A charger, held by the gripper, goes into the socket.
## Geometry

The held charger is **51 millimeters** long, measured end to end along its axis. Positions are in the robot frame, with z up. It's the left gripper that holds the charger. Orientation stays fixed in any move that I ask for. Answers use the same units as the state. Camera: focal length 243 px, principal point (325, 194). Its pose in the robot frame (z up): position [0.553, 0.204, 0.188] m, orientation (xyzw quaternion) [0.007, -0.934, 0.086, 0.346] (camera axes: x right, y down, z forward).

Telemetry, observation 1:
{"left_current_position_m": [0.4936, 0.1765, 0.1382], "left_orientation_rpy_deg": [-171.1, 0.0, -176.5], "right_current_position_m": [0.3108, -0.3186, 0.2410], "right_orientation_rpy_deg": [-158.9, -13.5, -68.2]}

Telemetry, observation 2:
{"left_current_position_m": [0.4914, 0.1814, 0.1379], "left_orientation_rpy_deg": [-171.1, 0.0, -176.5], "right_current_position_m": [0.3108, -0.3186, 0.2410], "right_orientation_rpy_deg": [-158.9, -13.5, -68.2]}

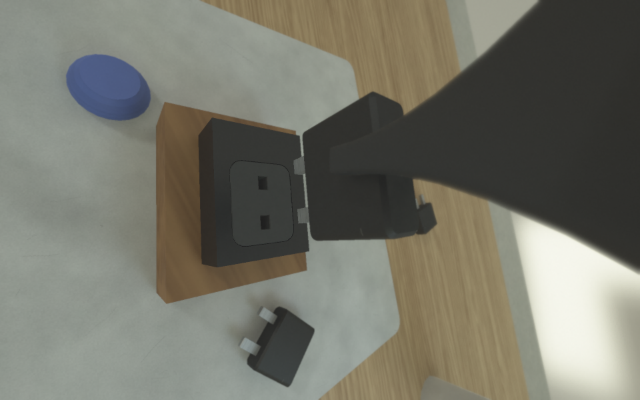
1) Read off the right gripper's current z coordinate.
0.2410

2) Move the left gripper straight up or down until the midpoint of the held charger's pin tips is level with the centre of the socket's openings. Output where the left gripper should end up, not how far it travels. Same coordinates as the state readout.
[0.4914, 0.1814, 0.1039]
